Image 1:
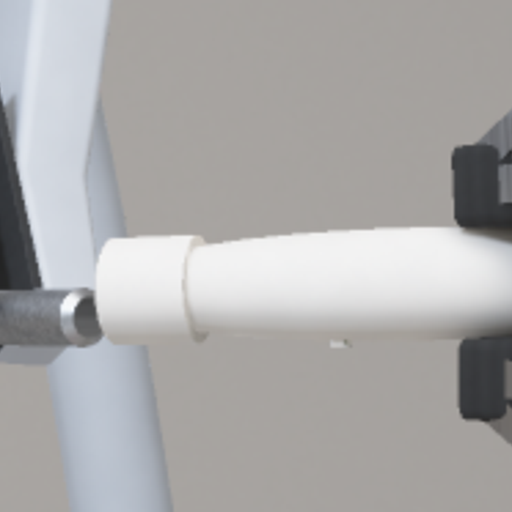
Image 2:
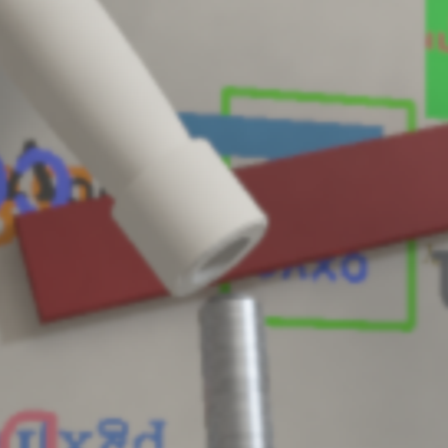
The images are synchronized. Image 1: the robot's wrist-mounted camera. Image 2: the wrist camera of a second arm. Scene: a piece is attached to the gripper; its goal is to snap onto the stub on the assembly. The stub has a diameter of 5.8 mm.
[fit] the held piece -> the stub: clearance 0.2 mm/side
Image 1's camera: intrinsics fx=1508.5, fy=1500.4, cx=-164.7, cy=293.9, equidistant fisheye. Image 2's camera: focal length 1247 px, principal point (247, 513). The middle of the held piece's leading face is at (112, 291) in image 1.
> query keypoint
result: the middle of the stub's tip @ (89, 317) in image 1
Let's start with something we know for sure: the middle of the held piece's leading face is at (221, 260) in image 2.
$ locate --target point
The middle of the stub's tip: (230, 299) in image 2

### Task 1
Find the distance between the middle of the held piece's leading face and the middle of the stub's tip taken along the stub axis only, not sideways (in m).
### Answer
0.003 m
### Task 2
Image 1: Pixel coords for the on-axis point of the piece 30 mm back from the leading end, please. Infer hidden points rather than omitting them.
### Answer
(427, 283)
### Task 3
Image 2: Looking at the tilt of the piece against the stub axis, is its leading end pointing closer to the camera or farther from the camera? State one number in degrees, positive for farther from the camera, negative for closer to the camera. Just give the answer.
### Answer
4
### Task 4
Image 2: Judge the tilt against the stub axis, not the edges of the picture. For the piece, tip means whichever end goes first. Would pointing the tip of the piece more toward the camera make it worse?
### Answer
No
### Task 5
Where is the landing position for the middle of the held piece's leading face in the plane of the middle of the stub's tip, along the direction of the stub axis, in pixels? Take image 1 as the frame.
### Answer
(96, 292)
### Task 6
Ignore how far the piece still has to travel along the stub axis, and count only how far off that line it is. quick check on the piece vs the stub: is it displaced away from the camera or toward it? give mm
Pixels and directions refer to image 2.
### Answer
toward the camera, 2 mm
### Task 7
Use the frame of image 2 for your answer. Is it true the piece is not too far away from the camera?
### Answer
Yes
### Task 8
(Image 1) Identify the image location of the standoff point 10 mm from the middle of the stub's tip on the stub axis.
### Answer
(153, 317)
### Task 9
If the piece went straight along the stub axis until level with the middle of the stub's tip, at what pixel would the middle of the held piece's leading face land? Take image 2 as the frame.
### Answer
(223, 291)
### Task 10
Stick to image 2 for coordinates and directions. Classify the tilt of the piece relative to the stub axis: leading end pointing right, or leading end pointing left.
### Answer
right
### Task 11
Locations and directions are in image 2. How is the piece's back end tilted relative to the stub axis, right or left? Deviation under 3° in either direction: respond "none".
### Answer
left
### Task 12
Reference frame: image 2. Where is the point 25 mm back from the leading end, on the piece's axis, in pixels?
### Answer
(45, 29)
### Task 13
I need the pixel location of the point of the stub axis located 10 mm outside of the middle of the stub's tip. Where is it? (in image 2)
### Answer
(222, 188)
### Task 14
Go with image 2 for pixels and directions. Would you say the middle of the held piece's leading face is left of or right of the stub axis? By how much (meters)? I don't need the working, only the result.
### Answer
left, 0.001 m
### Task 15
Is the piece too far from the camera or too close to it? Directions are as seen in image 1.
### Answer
Too far from the camera, by 1 mm.
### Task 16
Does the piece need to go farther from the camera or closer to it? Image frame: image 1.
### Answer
Closer to the camera, by 1 mm.
